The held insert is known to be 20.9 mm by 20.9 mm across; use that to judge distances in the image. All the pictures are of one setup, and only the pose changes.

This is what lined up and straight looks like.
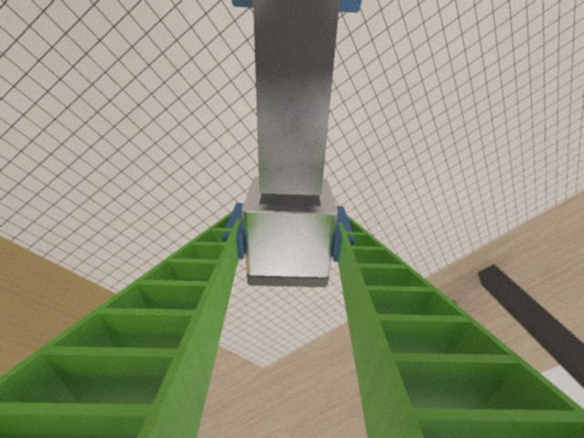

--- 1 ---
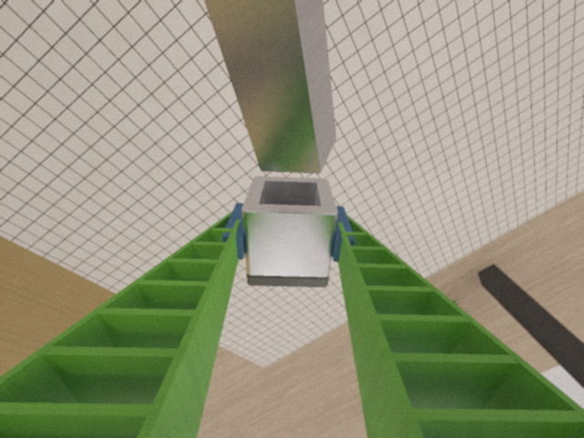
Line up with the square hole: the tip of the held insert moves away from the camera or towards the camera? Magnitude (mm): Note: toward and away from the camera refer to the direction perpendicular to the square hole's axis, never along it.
away, 1.1 mm
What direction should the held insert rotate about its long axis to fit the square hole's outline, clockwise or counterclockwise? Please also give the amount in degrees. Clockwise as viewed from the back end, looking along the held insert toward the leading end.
counterclockwise, 21°
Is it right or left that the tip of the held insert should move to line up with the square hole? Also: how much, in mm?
left, 3.1 mm
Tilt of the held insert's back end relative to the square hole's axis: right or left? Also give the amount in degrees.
left, 13°
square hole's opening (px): (290, 192)
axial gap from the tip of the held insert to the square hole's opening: 13.8 mm

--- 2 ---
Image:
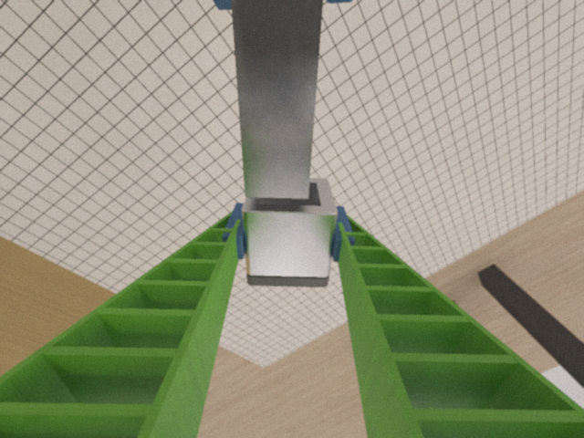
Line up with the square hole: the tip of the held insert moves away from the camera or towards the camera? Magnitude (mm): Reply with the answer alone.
away, 1.3 mm
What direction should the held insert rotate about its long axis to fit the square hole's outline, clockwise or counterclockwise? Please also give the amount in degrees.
clockwise, 1°
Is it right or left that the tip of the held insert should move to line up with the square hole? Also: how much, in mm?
right, 4.7 mm
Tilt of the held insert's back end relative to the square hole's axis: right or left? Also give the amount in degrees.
0°
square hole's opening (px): (290, 192)
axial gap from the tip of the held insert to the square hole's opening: 2.6 mm

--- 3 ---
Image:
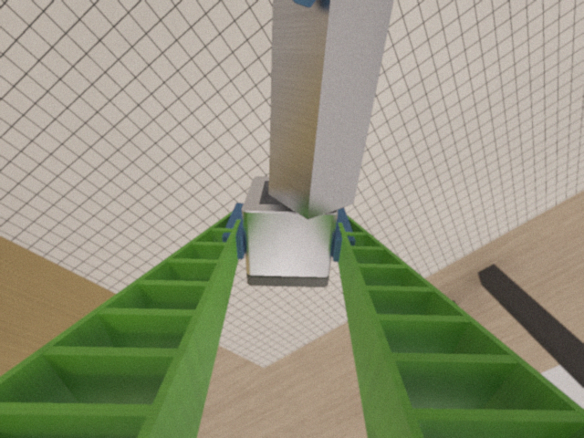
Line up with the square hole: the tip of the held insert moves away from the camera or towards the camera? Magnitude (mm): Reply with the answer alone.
away, 8.3 mm
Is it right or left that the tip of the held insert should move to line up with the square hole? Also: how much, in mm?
left, 7.4 mm
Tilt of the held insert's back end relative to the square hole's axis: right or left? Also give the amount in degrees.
right, 2°
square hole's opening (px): (290, 192)
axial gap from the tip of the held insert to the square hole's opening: 0.5 mm

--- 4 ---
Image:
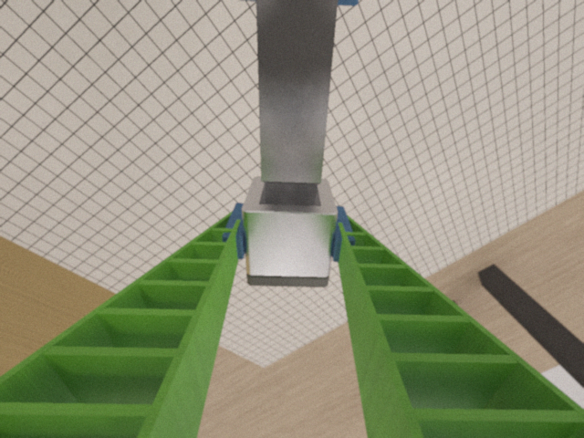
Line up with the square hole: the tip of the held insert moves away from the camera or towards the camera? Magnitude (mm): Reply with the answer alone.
towards, 5.1 mm
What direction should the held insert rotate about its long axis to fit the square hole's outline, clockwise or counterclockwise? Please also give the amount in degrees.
0°
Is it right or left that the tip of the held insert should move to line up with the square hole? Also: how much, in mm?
left, 0.2 mm
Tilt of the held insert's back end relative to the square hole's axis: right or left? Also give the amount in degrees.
0°
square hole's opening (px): (290, 192)
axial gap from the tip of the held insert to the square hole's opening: 5.0 mm

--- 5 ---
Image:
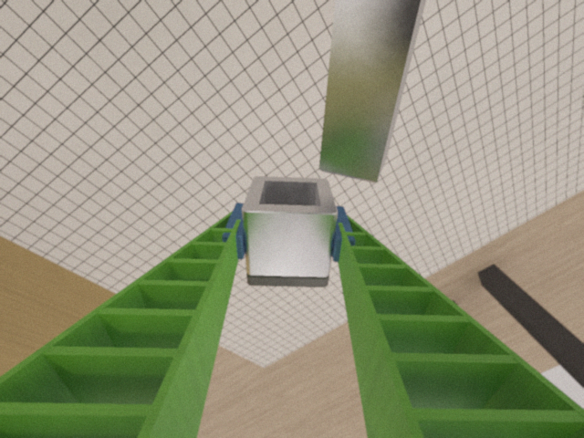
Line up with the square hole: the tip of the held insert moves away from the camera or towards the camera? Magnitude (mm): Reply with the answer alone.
towards, 8.7 mm
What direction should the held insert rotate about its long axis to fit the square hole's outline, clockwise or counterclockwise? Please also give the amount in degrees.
counterclockwise, 24°
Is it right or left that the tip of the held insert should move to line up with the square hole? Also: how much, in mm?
left, 22.7 mm
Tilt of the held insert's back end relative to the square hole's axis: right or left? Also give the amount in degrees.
right, 1°
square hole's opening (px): (290, 192)
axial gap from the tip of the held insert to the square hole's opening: 8.5 mm

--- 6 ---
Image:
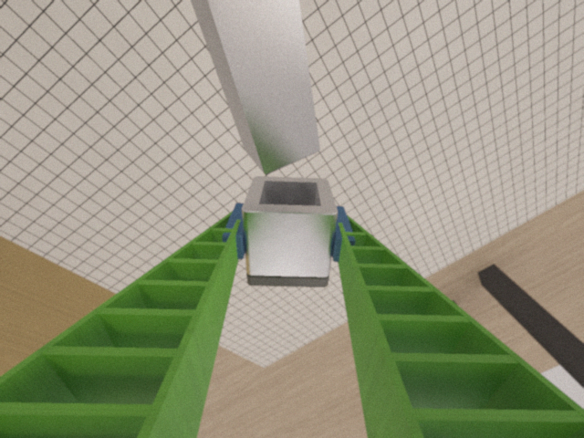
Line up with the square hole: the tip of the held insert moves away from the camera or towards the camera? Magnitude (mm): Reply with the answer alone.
towards, 3.2 mm
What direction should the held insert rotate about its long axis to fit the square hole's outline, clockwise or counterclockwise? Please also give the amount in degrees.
clockwise, 26°
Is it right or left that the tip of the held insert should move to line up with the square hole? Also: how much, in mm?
right, 3.7 mm
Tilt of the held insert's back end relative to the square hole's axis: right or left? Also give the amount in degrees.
left, 13°
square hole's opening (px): (290, 192)
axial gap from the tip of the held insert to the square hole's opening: 13.8 mm

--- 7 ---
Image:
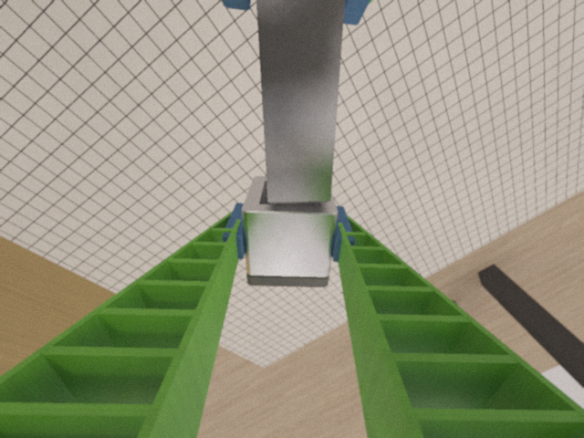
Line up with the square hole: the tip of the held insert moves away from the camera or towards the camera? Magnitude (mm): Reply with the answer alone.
away, 1.8 mm
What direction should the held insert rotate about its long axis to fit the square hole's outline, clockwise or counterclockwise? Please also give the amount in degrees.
clockwise, 2°
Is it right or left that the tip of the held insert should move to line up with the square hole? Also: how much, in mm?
left, 2.7 mm
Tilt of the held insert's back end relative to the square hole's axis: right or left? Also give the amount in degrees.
left, 2°
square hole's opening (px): (290, 192)
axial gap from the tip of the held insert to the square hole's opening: 1.0 mm
